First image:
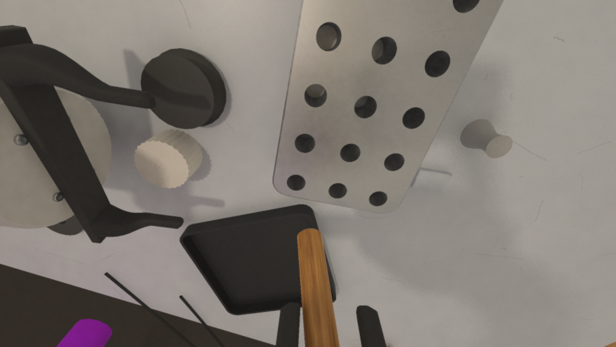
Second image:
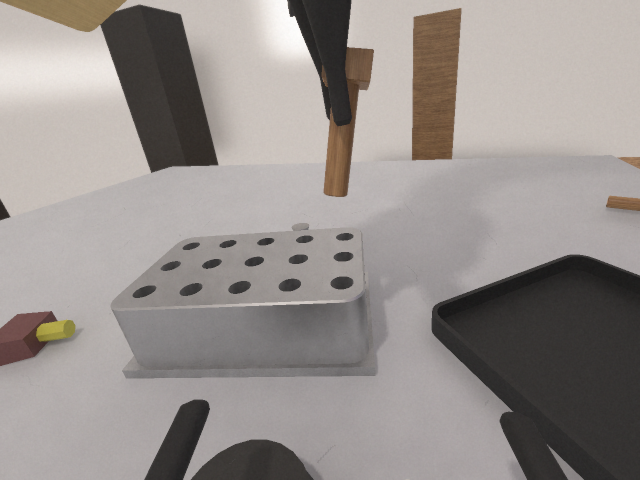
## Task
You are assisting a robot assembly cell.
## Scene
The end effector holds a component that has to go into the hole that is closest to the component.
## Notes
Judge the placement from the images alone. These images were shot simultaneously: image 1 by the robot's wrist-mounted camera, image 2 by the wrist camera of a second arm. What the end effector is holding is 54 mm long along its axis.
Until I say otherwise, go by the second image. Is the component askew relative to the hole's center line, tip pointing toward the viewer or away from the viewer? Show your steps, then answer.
If it were straight, the component would be seen about 73° from end-on
It's seen about 81° from end-on
Its tail end leans 81 - 73 = 8° away from the viewer, so its tip points toward the viewer
=> toward
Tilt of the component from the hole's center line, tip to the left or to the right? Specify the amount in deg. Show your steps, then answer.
Tip at [335, 195]
50 mm back along its center line: [348, 65]
If it were straight, that would be at [322, 62]
The difference has a component of 26.2 px to the right
At about 2.7 px/mm, that's 26.2 / 2.7 = 9.7 mm
Its tail end leans asin(9.7 / 50) = 11° that way, so its tip points to the left
=> left, 11°
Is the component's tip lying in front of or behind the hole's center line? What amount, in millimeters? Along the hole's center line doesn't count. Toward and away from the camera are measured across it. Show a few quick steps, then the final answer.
The second image: tip at [335, 195], hole at [342, 282]
The first image: tip at [309, 234], hole at [296, 182]
Let g be the gap along the axis, d the offset away from the second image's camera, and s the offset to the right in the second image
s ≈ 0.8 mm
In the second image it looks 37.1 mm out along the axis: 0.83 g + 0.55 d = 37.1
In the first image it looks 8.3 mm across the axis (right is positive): 1.0 d + 0.01 s = 8.3
Solving: g = 39.2 mm, d = 8.3 mm
=> behind, 8.3 mm
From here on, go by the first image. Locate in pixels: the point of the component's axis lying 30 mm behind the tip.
[318, 312]
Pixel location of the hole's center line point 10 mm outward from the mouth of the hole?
[294, 192]
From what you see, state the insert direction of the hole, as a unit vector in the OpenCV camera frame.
[0.02, -0.49, 0.87]
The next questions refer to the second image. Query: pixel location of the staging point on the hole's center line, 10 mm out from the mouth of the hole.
[340, 263]
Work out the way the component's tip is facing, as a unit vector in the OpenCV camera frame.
[-0.09, 0.96, 0.28]
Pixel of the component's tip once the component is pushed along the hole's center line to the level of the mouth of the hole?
[342, 272]
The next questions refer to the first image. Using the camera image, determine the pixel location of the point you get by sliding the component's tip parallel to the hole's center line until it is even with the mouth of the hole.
[310, 185]
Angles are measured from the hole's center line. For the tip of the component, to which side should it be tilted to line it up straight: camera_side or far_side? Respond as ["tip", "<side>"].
["tip", "far_side"]
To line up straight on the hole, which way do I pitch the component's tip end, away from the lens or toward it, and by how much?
Away from the lens, 12°
